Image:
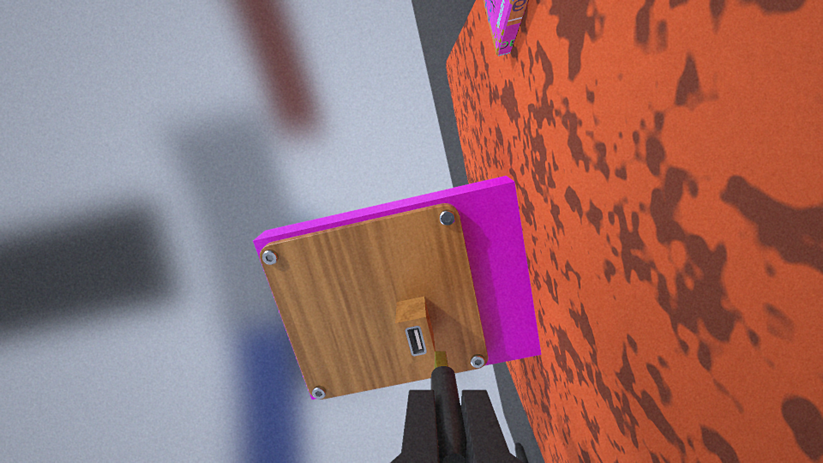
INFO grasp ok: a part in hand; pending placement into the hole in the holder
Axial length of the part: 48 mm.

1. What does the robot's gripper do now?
Swing the part's back end 2° toward the viewer, pivoting on its tip. Turn it 13° anticlockwise, as seen from its back end. Shift the part 0.0093 m to the left and 0.0038 m toward the viewer. Then push it straight in.
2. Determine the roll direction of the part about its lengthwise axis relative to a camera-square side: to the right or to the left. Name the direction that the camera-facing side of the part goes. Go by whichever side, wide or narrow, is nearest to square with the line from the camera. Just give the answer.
Right
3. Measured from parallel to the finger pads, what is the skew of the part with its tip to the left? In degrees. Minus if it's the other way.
+1
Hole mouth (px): (416, 341)
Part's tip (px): (439, 363)
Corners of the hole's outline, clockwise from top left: (407, 329), (418, 327), (424, 352), (413, 354)
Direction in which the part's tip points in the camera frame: [-0.02, -0.34, 0.94]
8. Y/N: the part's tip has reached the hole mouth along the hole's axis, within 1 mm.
No
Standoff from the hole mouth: 0.0110 m
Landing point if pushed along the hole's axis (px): (438, 347)
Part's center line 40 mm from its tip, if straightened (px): (449, 443)
